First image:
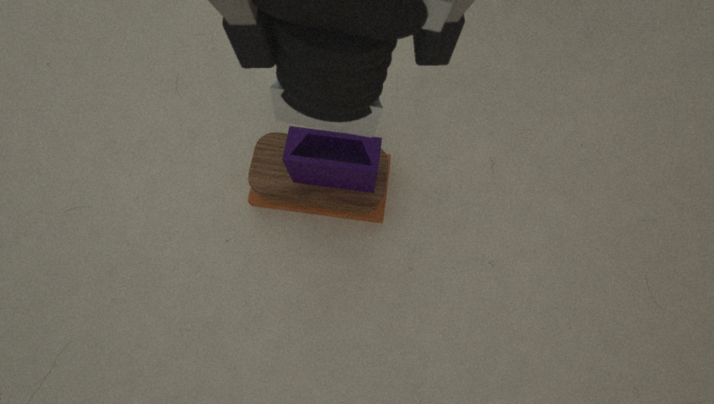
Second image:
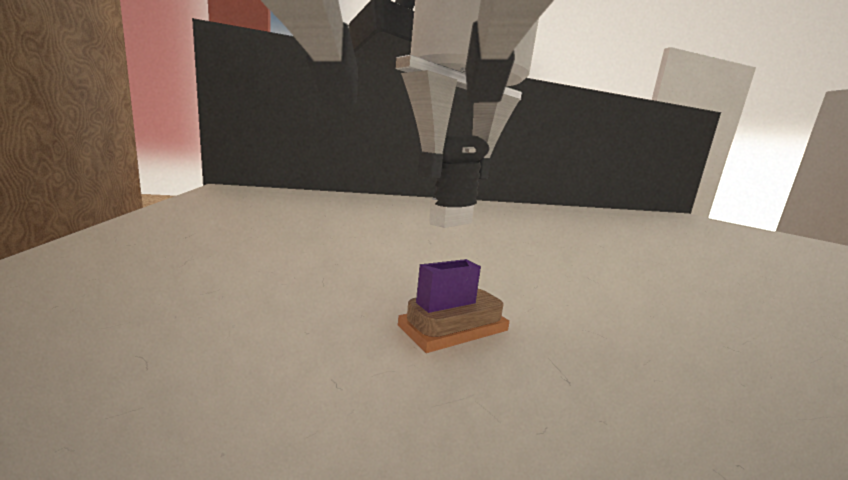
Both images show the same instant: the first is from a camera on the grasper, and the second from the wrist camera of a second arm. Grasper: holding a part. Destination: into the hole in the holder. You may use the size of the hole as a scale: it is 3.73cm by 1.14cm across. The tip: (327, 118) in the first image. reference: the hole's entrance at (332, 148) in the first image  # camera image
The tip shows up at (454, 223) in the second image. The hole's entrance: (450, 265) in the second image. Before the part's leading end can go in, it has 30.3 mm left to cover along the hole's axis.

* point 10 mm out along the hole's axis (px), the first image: (331, 138)
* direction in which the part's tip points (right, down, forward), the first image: [-0.13, 0.34, 0.93]
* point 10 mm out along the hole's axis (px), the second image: (452, 251)
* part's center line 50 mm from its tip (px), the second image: (460, 150)
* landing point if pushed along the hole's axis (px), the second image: (449, 264)
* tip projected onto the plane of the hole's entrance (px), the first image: (331, 153)
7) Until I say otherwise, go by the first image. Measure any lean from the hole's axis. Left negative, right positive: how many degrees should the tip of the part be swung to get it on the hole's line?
7°
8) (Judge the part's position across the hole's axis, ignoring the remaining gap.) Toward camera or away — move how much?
2.2 mm away from the camera.
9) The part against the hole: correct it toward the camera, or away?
away
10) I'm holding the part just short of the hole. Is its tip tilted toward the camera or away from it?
Toward the camera.
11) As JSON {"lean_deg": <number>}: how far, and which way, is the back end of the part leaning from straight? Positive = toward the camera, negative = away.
{"lean_deg": -3}
